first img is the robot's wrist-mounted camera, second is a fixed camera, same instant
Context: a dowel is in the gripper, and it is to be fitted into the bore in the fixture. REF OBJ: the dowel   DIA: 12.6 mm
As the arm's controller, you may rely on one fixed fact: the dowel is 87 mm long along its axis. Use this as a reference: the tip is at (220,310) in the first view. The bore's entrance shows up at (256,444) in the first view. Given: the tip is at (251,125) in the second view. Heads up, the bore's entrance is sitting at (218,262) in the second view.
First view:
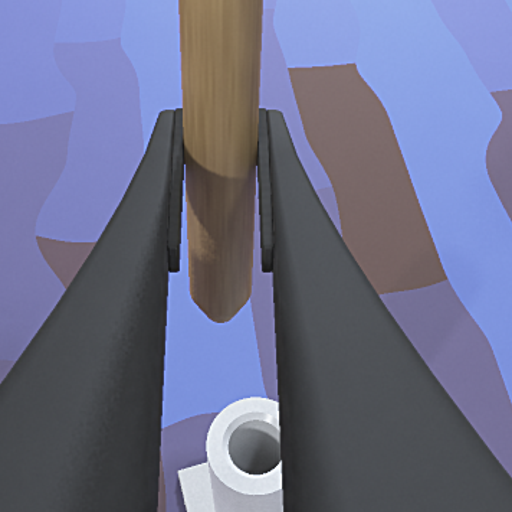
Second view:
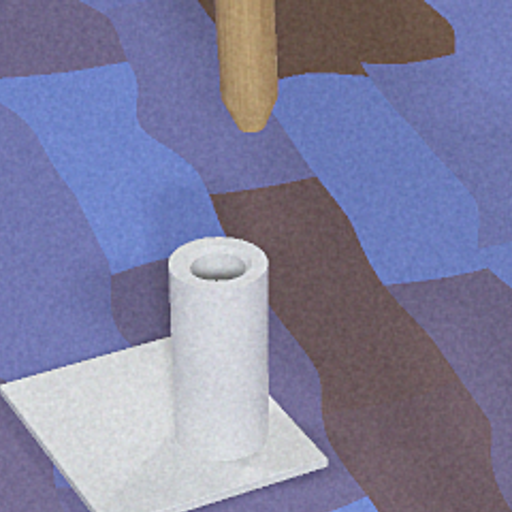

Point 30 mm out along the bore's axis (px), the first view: (252,377)
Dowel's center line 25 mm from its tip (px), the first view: (220,230)
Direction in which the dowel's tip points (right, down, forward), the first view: [0.00, 0.75, 0.66]
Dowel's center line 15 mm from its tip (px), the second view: (247,63)
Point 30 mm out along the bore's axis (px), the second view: (215,147)
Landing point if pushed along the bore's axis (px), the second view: (252,281)
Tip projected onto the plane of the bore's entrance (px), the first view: (229,405)
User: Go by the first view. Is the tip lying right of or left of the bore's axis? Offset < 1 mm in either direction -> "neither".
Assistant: Left
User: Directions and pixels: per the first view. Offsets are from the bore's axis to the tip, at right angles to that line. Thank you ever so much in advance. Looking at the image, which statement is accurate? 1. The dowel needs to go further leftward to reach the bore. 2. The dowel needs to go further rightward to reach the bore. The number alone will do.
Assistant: 2
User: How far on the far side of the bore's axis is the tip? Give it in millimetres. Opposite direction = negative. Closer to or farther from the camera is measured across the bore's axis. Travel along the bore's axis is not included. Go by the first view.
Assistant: 10.0
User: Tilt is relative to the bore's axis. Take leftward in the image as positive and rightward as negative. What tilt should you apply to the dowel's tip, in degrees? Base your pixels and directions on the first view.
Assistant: -3.0°
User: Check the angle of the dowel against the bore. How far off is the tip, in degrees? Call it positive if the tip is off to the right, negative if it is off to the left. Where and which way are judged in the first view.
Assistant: -3.0°
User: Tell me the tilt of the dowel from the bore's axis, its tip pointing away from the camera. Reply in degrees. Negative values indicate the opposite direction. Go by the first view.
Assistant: -1.8
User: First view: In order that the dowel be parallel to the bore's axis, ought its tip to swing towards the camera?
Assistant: No
